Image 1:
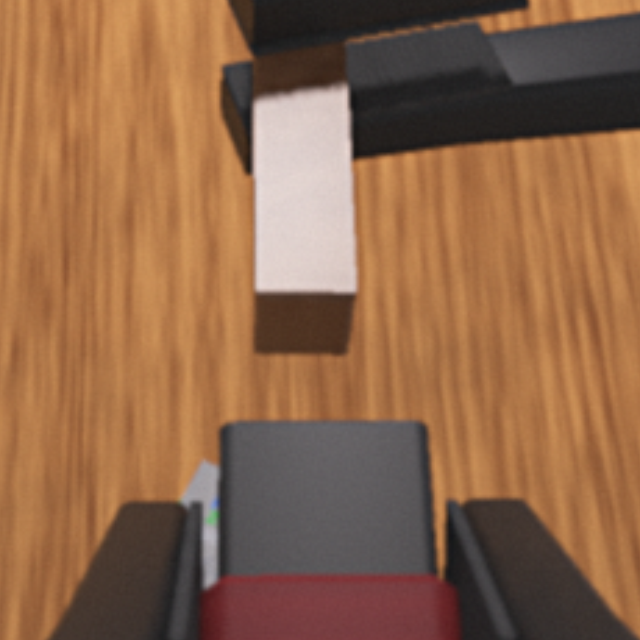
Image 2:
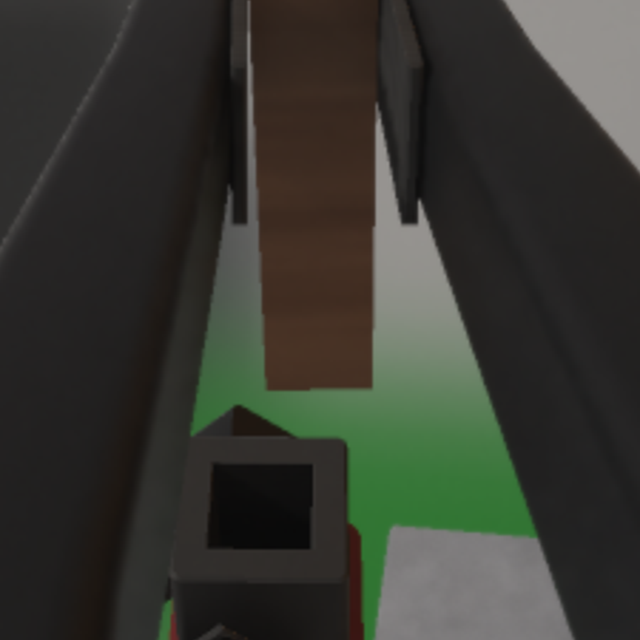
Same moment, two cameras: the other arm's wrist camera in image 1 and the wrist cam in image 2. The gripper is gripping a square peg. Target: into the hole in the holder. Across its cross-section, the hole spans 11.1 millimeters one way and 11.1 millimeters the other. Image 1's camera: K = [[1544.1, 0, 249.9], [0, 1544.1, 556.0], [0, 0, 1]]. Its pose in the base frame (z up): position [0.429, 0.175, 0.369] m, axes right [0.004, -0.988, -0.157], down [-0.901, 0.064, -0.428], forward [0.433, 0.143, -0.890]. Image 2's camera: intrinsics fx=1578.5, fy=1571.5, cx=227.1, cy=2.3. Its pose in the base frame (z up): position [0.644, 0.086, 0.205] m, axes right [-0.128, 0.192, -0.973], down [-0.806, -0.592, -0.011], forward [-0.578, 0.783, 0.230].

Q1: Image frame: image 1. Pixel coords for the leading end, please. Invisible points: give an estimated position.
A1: (303, 328)
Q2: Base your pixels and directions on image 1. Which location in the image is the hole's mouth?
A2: (320, 475)
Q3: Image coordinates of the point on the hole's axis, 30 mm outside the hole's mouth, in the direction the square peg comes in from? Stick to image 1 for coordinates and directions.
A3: (314, 235)
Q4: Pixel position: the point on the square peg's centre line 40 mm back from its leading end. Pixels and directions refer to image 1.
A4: (297, 64)
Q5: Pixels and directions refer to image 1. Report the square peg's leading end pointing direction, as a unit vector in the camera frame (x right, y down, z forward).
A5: [0.00, 0.86, -0.51]
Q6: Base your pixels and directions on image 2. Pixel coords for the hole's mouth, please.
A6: (261, 504)
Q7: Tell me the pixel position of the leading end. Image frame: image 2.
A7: (317, 354)
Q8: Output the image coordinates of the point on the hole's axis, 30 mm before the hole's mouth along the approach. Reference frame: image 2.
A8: (249, 313)
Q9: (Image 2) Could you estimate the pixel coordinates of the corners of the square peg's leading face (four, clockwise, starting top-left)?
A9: (272, 322), (359, 320), (364, 388), (273, 389)
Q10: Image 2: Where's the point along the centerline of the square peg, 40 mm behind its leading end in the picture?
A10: (312, 40)
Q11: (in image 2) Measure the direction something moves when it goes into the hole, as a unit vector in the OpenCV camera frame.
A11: [0.05, 0.81, 0.58]
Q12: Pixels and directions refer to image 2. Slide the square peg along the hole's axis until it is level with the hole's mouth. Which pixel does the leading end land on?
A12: (321, 496)
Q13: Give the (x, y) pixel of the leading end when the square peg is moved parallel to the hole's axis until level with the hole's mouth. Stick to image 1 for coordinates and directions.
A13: (307, 511)
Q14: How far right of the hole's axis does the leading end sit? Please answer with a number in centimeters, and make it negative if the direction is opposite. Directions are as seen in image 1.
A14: -0.14
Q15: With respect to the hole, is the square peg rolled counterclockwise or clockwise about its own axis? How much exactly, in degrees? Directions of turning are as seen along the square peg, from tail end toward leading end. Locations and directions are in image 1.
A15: counterclockwise, 2°
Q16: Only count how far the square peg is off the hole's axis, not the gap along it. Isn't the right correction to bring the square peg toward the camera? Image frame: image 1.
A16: Yes
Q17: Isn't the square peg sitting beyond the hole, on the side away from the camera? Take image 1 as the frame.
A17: Yes
